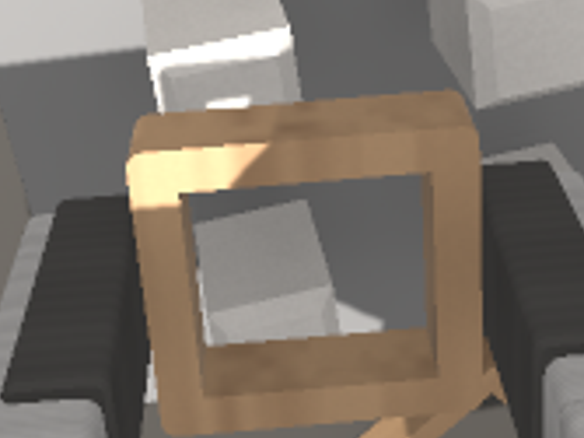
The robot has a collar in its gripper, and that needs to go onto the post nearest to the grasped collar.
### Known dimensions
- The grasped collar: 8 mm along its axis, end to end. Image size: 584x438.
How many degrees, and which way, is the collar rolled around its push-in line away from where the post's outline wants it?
5° clockwise.

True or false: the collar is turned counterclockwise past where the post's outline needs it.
False

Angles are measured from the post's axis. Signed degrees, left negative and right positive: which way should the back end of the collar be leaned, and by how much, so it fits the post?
+7°

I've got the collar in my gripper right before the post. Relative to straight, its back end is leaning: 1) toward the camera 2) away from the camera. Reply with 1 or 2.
1

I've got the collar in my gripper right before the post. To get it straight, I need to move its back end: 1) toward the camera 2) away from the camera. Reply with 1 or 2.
2

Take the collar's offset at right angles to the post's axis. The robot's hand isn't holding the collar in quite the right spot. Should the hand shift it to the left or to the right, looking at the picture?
It should shift it to the left.

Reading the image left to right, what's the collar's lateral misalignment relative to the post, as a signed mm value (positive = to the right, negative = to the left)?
+4.2 mm

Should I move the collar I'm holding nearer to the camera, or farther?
I should move it nearer.

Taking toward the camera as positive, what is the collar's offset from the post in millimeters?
-9.0 mm

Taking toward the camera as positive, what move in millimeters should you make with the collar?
9.0 mm
